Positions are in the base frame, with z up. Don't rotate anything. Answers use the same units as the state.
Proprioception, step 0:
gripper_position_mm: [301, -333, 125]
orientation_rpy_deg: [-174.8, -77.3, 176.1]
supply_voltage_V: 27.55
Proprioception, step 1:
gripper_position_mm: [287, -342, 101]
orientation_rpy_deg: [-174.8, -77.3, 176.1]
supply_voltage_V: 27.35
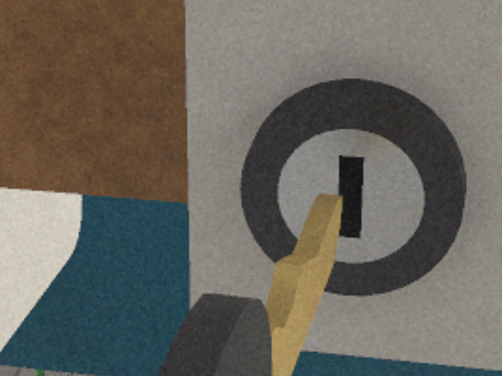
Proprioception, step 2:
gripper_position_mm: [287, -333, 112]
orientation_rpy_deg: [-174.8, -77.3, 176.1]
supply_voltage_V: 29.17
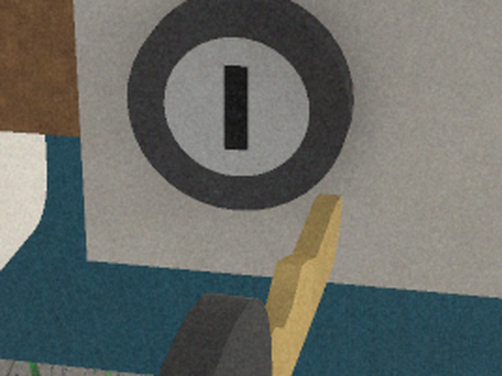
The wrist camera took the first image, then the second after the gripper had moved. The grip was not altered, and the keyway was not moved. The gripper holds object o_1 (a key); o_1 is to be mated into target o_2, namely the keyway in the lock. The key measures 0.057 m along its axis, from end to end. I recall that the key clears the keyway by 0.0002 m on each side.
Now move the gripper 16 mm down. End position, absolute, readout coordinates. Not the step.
[287, -333, 96]
